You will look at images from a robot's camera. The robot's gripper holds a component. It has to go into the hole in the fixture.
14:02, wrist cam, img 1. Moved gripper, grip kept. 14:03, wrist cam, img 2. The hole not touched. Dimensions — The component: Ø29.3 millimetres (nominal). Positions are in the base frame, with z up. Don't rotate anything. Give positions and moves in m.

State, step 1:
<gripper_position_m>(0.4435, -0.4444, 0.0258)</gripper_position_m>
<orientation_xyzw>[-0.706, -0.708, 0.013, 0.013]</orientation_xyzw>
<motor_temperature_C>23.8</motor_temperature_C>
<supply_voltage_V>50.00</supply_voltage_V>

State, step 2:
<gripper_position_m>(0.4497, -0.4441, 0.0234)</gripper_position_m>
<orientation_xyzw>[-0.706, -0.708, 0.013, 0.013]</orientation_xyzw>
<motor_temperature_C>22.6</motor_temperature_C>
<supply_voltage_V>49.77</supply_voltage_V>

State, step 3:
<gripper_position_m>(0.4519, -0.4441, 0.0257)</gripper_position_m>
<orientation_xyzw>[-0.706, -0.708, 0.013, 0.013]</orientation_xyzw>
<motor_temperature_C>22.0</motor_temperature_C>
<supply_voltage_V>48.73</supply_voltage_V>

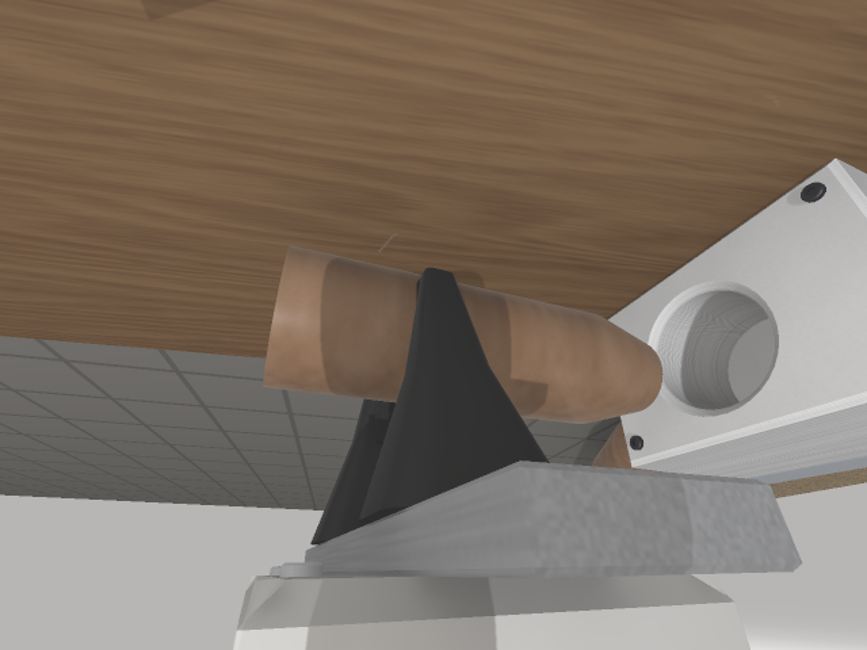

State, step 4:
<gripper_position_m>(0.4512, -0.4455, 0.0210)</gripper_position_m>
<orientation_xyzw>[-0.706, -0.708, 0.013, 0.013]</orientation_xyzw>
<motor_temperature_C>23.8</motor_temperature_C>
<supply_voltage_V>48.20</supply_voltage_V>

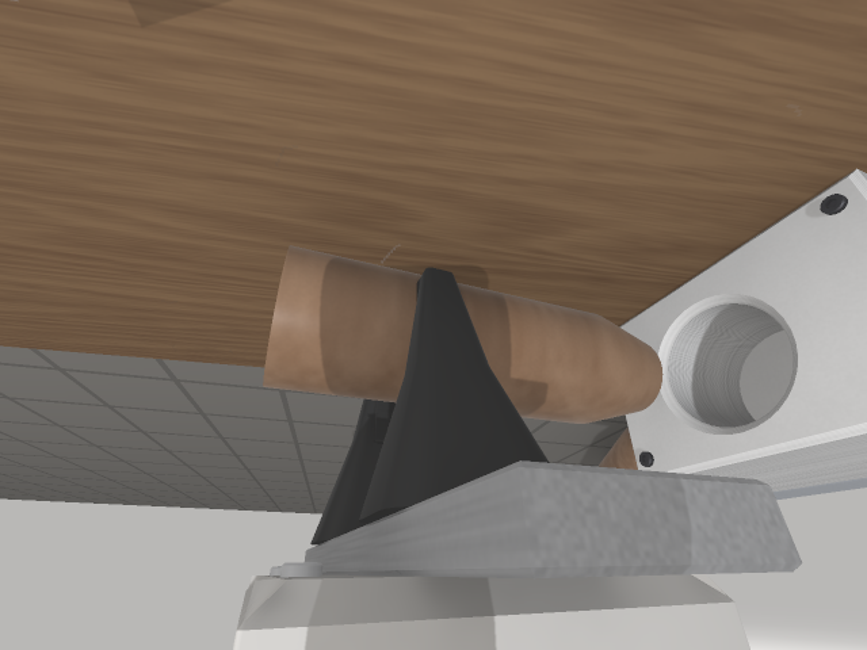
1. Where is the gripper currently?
(0.4512, -0.4455, 0.0210)
